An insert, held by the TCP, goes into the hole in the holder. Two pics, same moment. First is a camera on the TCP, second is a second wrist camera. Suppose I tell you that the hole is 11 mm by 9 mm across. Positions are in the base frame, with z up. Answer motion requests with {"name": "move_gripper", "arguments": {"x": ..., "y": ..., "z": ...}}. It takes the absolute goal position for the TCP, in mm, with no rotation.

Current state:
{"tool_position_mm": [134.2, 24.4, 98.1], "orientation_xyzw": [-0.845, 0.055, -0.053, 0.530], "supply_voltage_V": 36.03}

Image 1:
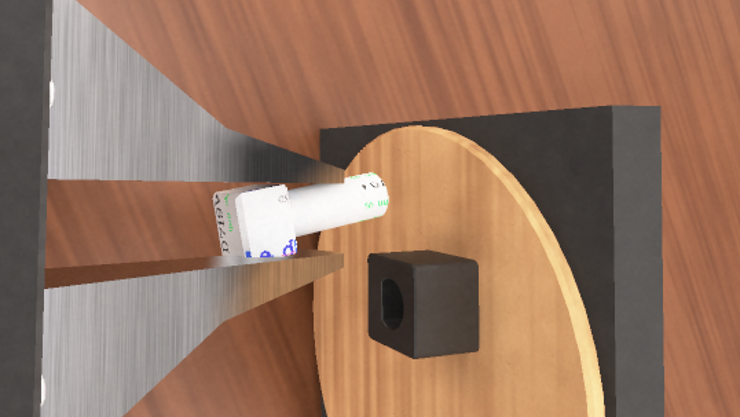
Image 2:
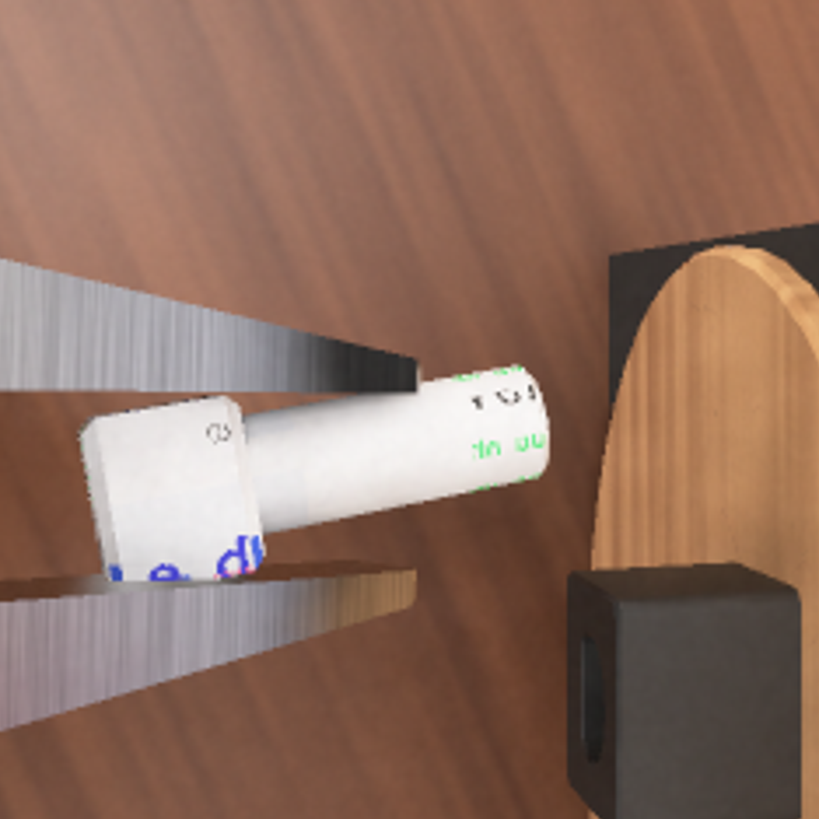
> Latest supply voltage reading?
36.03 V
